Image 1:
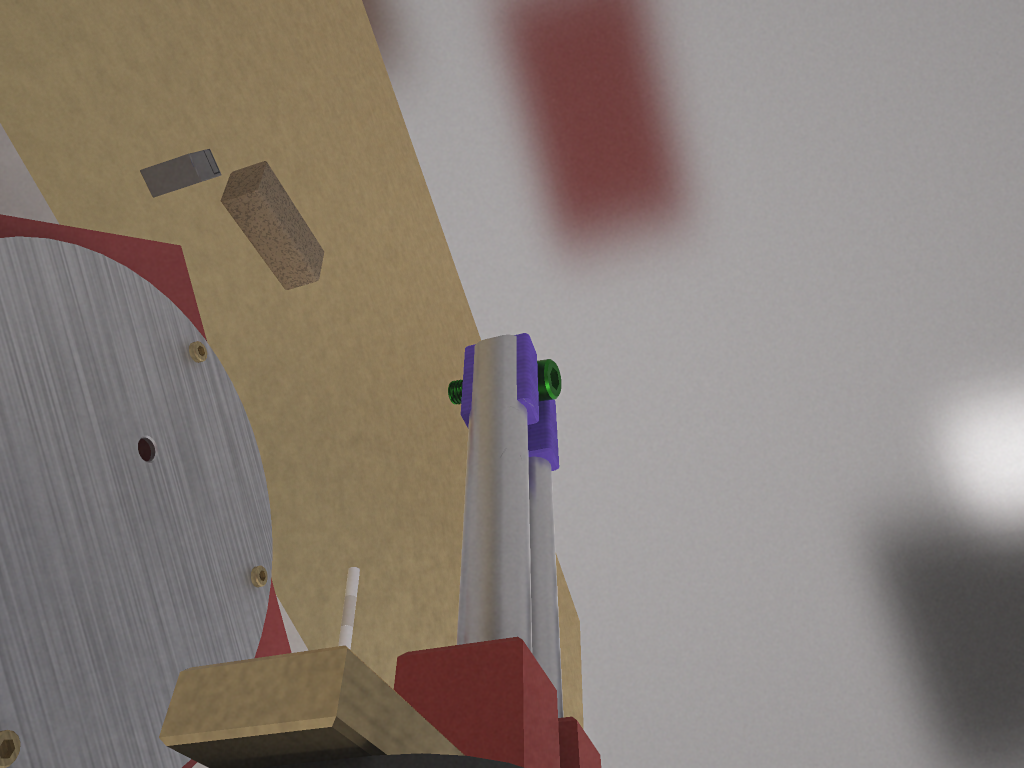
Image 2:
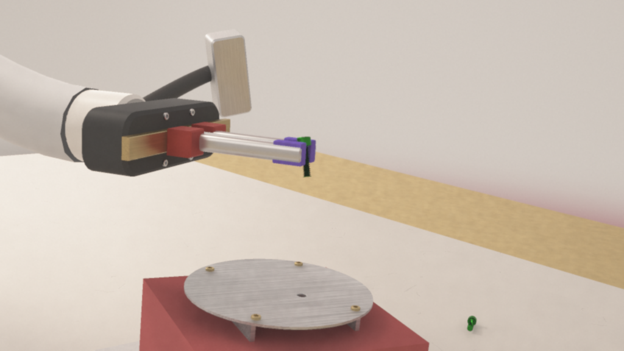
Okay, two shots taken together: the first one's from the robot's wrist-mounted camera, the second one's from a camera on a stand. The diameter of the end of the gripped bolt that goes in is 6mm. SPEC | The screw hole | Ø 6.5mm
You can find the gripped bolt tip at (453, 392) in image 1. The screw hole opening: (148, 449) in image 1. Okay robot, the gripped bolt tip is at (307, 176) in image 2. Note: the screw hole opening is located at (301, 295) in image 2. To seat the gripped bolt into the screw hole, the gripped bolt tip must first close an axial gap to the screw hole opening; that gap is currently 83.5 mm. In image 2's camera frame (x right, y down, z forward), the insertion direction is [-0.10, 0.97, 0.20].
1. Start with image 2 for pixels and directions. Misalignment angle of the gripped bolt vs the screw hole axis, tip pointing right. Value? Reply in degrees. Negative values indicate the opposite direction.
11

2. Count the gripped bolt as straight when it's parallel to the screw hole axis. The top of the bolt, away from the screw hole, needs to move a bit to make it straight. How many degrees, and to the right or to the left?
11° to the right

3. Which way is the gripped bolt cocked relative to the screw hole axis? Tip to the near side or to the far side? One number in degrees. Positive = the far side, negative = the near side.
-11

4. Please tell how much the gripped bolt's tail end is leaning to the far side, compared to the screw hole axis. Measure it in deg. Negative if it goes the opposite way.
11

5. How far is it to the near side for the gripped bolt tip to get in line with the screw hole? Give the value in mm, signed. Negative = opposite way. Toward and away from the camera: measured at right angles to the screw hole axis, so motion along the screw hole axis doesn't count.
-3.2

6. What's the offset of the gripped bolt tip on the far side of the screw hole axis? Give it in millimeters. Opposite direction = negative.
-3.2

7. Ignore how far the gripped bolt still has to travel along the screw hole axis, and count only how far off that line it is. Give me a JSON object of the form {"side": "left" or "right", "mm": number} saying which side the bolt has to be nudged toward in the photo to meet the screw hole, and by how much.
{"side": "right", "mm": 4.0}

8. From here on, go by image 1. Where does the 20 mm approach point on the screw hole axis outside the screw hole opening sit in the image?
(215, 432)

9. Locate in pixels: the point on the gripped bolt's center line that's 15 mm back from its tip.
(509, 385)

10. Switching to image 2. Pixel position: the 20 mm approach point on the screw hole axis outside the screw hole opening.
(304, 267)

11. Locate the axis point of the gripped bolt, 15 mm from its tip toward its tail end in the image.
(305, 154)

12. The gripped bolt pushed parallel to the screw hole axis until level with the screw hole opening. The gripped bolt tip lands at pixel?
(295, 296)

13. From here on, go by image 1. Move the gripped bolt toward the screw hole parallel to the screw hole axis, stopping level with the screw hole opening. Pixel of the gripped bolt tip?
(155, 466)
